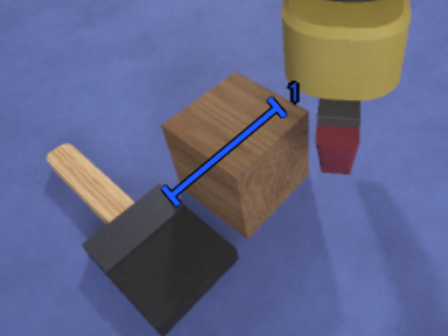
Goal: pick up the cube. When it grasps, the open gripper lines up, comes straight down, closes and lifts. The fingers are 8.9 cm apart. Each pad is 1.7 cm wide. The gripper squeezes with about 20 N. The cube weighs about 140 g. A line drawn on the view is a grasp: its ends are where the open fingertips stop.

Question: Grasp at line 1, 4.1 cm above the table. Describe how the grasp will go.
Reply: It's held firmly, and lifts cleanly.
